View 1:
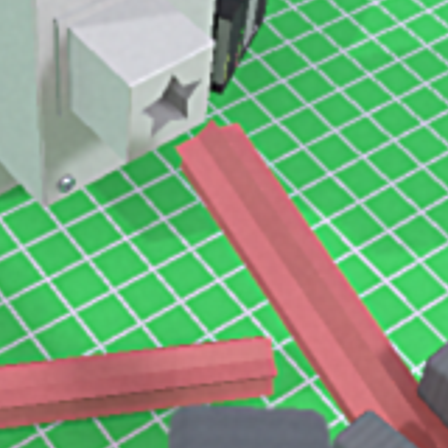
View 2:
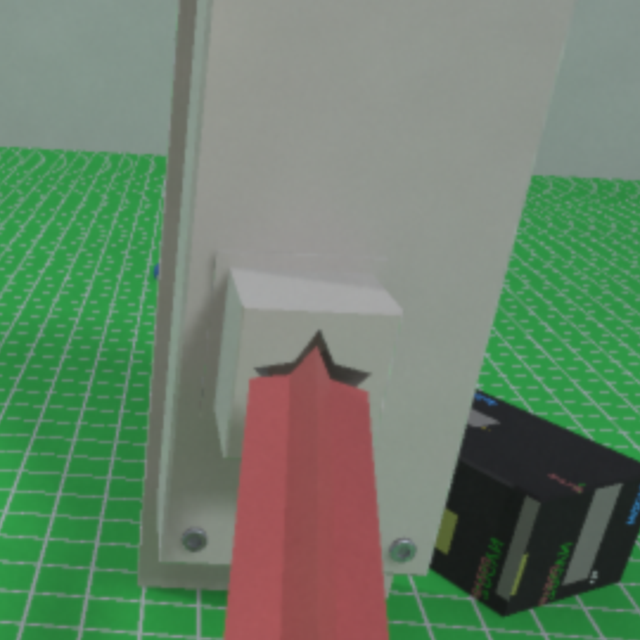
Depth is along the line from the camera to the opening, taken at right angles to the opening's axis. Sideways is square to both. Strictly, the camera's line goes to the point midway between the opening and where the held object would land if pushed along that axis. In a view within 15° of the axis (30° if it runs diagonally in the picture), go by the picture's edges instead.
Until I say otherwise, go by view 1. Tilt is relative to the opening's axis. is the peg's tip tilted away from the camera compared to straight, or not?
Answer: no

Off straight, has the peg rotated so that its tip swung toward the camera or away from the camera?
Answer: Toward the camera

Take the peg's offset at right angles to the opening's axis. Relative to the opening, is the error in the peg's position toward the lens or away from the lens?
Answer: Toward the lens

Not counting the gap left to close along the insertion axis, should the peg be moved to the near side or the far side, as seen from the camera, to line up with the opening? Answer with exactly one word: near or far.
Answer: far

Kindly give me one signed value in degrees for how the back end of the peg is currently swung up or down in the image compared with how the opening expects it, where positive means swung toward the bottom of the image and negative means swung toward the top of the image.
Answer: +12°

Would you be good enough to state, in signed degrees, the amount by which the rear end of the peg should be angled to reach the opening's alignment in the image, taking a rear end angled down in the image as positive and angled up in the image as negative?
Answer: -12°
